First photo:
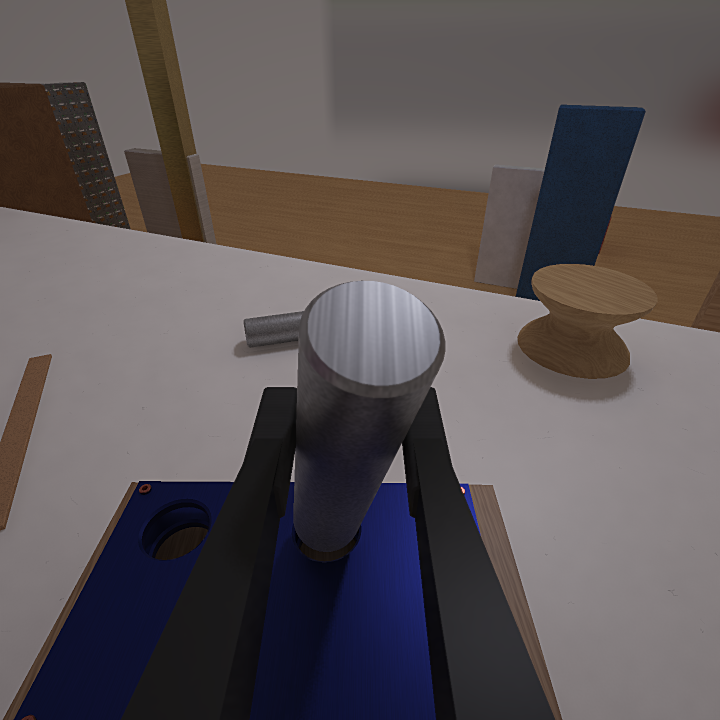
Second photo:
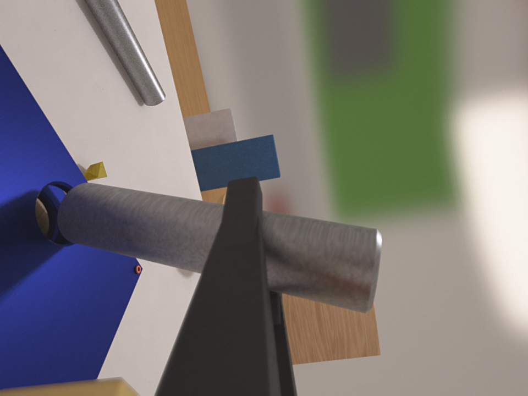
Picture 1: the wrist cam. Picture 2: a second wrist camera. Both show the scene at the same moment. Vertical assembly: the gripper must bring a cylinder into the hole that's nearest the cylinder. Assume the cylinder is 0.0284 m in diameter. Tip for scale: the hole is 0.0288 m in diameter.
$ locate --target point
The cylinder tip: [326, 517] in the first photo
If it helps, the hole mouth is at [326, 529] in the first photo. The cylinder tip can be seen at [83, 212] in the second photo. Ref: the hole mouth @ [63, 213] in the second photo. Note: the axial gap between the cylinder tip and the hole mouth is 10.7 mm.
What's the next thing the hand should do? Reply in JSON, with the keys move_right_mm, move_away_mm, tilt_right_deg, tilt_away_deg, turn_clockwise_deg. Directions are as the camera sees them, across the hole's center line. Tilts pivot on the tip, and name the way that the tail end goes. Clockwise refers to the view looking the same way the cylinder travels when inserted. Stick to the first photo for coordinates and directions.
{"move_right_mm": -0.4, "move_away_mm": 1.5, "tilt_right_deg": -5, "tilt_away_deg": 20, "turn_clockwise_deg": 0}
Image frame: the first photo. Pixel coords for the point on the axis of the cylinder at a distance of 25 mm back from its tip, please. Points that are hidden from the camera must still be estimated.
[331, 499]
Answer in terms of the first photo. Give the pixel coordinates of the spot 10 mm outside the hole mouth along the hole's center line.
[325, 515]
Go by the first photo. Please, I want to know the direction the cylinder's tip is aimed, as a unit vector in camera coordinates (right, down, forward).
[-0.13, 0.57, 0.81]
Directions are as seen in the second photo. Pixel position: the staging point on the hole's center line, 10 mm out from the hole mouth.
[83, 210]
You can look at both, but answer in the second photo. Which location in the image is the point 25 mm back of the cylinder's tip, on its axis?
[127, 221]
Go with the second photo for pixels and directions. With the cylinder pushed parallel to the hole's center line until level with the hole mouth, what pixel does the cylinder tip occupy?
[63, 216]
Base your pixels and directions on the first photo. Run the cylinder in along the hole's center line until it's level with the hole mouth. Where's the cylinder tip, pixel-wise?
[327, 531]
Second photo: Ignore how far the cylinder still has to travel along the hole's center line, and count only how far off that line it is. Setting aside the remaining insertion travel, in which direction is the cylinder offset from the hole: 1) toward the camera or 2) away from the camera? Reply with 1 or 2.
1
